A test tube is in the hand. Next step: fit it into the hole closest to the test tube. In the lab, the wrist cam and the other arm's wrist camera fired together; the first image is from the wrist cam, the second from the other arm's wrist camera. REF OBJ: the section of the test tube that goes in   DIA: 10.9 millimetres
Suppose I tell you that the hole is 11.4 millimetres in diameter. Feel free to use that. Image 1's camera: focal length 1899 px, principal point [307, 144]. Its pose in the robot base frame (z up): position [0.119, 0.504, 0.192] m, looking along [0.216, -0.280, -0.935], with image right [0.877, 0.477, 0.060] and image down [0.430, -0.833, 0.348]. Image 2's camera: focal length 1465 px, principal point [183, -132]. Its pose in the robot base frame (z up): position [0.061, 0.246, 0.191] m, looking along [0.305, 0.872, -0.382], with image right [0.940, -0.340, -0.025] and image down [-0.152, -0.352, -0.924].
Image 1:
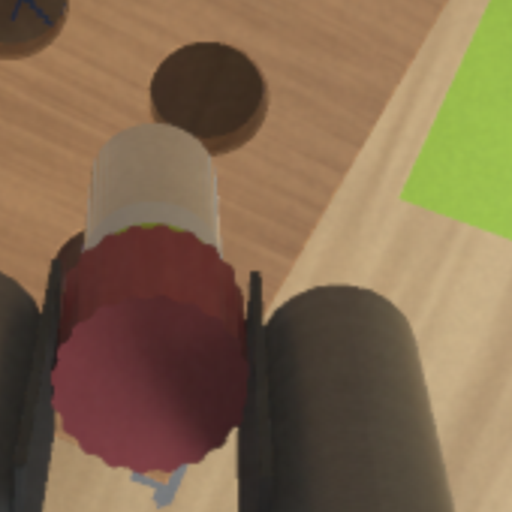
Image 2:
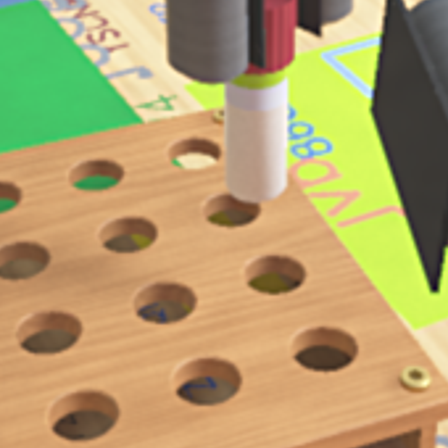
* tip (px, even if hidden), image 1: [153, 178]
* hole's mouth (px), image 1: [207, 98]
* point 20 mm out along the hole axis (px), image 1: [209, 172]
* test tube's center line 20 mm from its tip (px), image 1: [152, 273]
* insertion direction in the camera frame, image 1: [-0.06, -0.35, 0.94]
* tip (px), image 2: [255, 186]
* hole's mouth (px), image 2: [273, 273]
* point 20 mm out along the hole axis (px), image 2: [273, 182]
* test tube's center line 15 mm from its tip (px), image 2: [255, 113]
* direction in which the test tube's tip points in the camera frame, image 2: [0.02, 0.93, 0.37]
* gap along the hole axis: 21.7 mm
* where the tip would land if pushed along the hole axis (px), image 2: [256, 285]
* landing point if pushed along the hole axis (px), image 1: [156, 96]
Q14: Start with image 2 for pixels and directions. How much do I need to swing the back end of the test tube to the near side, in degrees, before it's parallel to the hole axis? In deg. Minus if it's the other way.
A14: 0
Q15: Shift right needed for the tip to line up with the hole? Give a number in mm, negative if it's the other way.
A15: 3.3
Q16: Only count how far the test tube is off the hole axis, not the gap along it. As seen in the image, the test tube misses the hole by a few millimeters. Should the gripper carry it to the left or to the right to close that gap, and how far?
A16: To the right, 3.3 mm
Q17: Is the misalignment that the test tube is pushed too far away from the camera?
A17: No
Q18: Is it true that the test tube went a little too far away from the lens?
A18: No
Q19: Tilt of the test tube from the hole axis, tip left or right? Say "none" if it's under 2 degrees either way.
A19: none
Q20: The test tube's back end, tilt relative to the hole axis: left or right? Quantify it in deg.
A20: 0 degrees
